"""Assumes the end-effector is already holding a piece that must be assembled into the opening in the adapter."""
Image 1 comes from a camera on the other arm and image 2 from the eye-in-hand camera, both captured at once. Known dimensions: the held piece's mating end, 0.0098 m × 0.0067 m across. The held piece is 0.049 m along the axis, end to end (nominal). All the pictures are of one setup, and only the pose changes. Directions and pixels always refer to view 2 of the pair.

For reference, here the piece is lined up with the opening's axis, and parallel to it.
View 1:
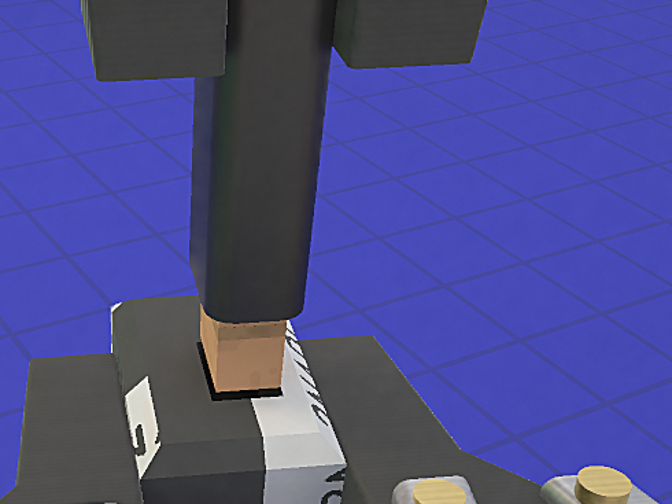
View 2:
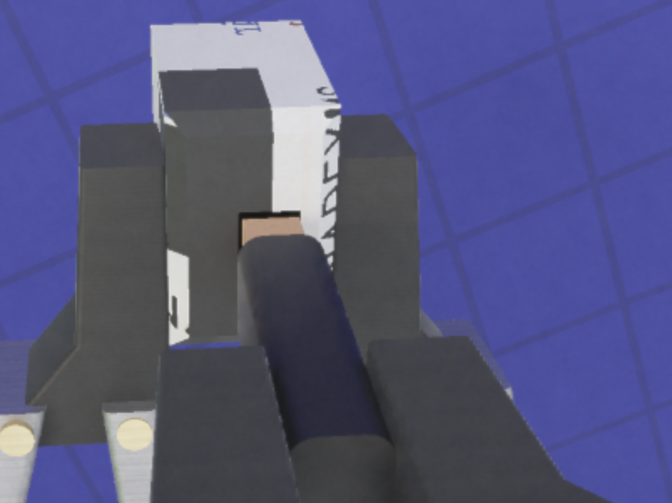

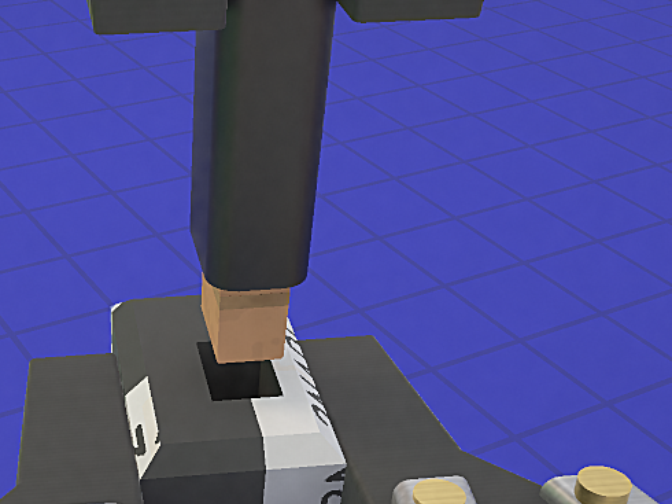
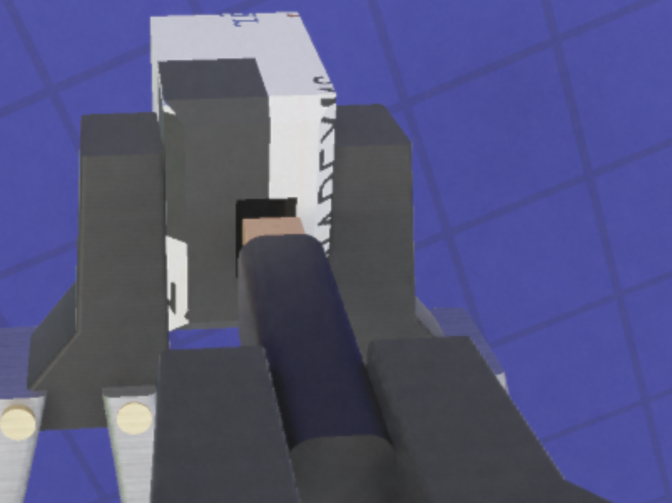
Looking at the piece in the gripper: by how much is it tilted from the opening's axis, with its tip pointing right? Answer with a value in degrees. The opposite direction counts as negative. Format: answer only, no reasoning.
0
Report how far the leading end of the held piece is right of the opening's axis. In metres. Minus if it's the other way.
0.0000
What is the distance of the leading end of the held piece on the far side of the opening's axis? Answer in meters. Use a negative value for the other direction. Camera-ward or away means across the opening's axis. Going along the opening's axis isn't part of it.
0.0000
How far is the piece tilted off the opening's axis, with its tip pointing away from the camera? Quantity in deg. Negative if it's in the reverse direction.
0

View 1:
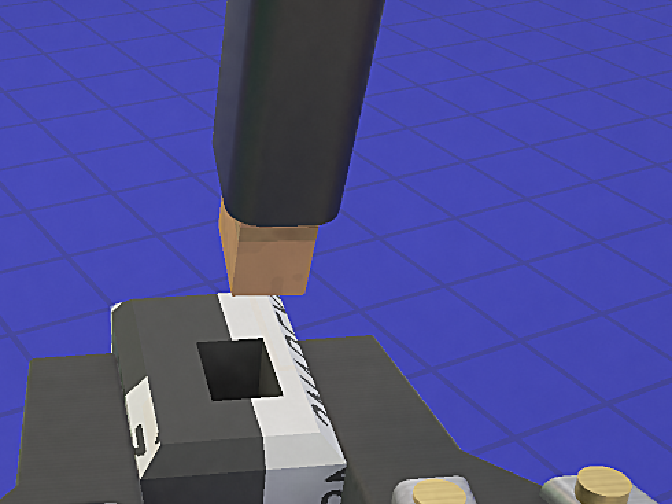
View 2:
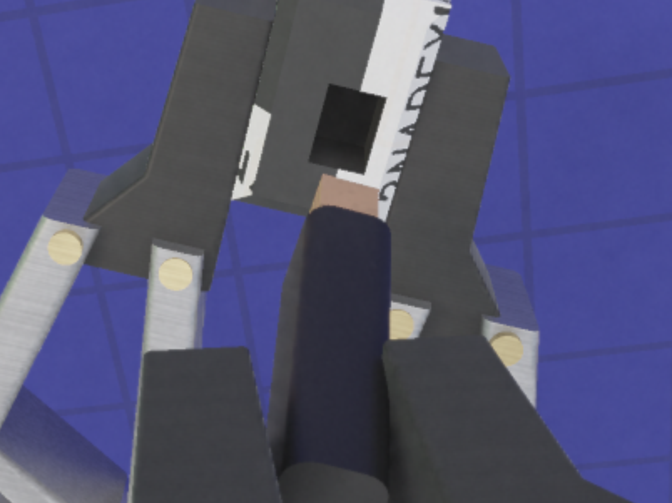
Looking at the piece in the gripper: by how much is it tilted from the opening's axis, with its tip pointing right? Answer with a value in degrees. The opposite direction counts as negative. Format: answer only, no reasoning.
1
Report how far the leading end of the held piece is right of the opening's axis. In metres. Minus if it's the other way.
-0.0007
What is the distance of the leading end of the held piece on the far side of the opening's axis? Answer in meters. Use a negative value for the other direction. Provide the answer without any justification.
0.0044
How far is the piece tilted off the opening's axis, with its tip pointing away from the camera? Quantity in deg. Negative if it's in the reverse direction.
-10

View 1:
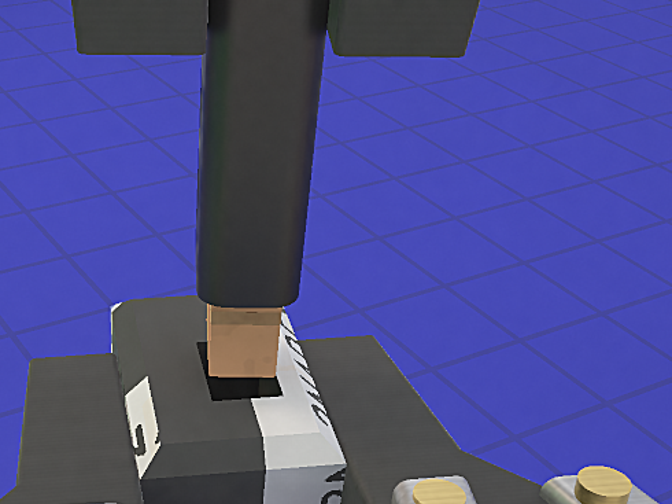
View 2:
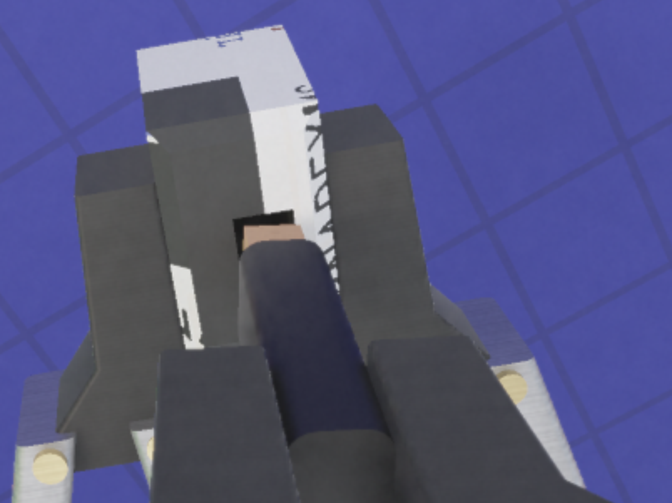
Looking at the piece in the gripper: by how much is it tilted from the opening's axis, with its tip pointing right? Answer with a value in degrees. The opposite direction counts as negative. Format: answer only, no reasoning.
0
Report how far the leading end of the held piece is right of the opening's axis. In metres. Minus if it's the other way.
0.0000
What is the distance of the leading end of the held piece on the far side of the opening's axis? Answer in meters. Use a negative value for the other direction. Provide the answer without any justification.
0.0000
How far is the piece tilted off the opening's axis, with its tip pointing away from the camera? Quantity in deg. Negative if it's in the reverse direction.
0

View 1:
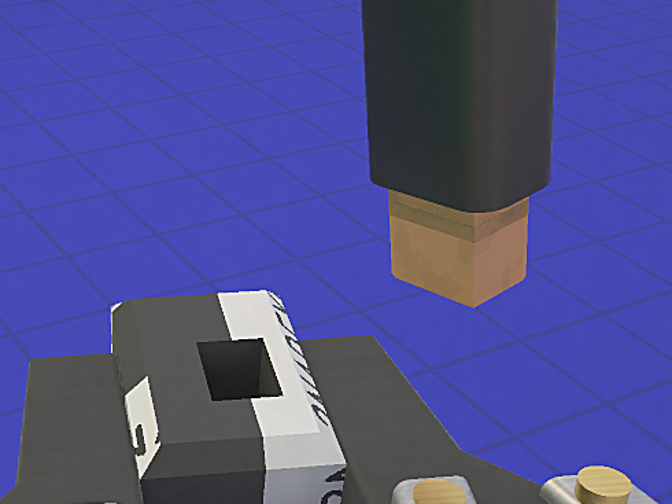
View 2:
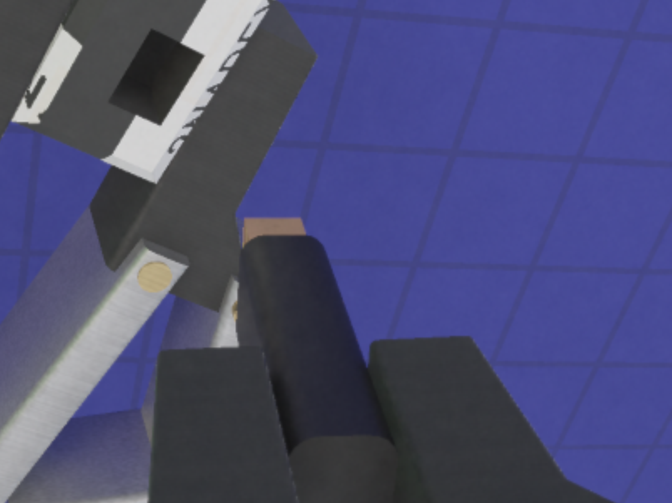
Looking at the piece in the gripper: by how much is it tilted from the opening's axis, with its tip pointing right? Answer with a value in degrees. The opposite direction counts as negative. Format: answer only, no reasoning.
2
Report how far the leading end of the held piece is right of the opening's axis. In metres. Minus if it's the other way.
0.0066
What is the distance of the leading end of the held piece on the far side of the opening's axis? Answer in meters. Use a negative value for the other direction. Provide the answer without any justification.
0.0187
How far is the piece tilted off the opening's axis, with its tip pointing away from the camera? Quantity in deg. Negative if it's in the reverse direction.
10
